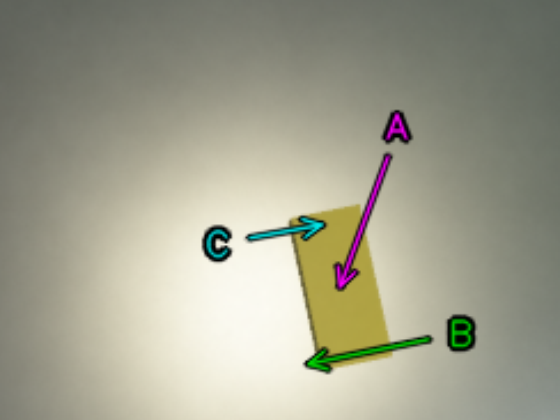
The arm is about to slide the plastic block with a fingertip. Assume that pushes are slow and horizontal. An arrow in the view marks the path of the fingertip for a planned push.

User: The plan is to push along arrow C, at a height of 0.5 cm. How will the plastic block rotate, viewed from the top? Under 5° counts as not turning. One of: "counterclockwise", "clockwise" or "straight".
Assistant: clockwise
